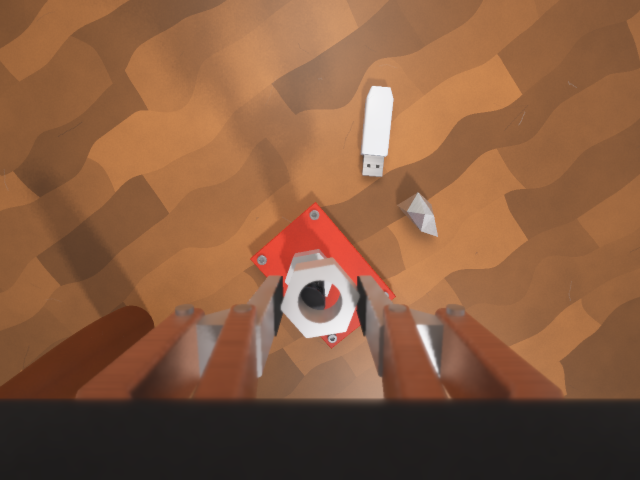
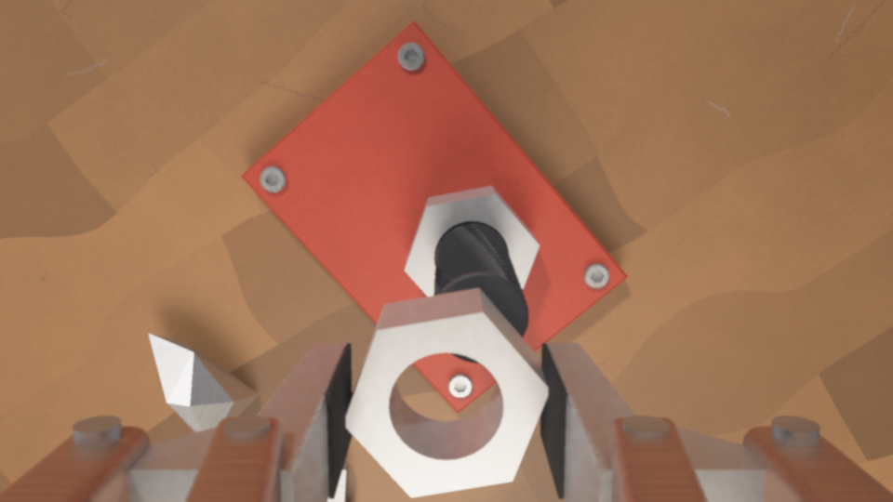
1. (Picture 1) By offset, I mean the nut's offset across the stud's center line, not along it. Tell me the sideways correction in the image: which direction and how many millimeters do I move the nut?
Left, 5.0 mm
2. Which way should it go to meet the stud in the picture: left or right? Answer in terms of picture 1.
Left
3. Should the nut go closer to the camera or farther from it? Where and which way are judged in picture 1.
Farther
